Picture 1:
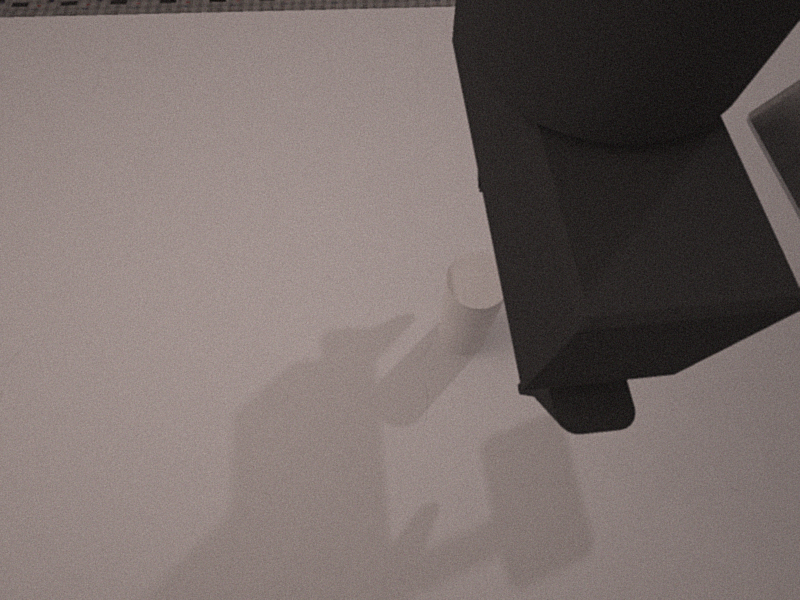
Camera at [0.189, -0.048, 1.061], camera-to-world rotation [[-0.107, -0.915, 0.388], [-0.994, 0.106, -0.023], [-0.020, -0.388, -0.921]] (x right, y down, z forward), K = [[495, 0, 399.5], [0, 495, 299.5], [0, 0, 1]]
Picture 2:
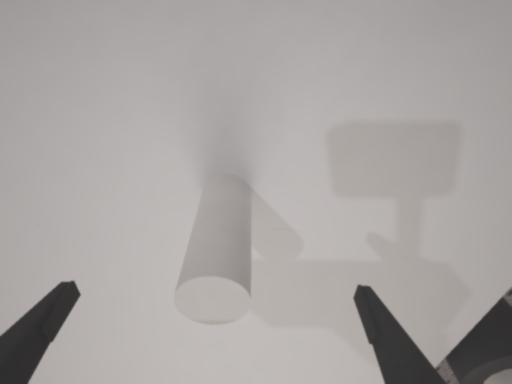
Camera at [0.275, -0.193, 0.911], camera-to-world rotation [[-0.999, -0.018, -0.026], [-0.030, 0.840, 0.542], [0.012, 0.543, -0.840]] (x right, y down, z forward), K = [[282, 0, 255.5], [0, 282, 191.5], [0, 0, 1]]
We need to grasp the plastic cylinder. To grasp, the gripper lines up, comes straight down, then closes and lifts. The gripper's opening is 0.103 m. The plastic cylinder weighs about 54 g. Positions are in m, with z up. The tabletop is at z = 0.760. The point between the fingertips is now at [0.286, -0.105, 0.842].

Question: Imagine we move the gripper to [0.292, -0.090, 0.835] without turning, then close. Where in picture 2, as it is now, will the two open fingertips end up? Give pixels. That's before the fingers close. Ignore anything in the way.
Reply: [83, 294] and [328, 297]

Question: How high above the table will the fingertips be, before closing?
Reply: 0.075 m

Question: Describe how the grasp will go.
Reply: It's held firmly, and lifts cleanly.

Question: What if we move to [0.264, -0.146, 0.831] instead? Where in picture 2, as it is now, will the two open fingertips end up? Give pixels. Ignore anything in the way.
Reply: [124, 177] and [435, 184]

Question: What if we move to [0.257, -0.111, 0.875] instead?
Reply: [118, 375] and [499, 377]

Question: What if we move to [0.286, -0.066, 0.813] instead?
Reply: [129, 289] and [322, 291]
